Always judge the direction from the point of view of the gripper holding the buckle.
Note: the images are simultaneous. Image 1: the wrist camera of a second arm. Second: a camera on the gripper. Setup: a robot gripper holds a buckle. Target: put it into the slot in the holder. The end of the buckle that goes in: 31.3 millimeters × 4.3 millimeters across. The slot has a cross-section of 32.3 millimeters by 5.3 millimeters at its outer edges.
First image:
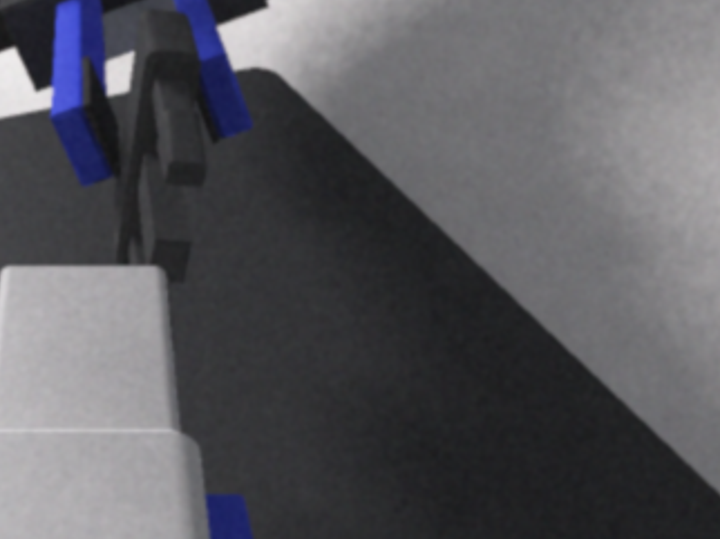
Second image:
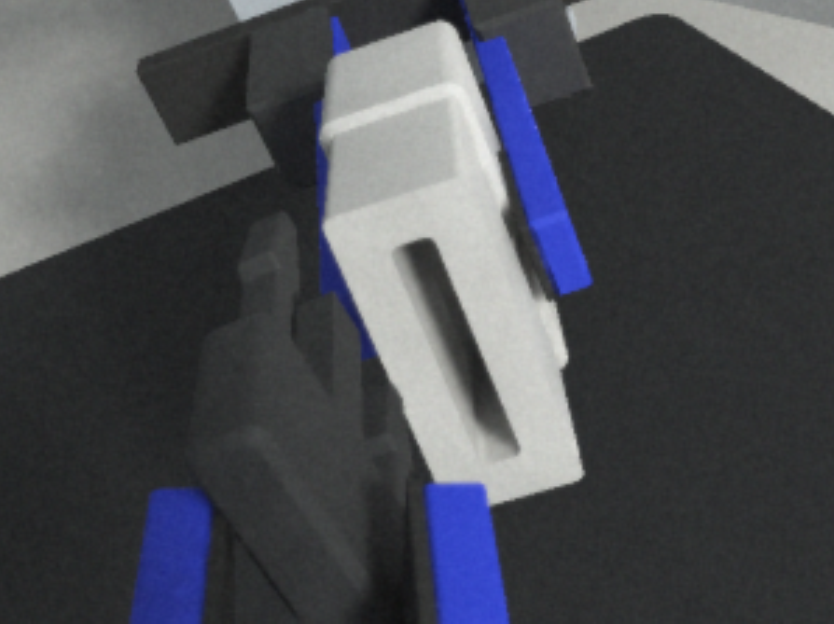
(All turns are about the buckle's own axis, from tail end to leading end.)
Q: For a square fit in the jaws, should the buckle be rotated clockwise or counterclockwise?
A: Clockwise
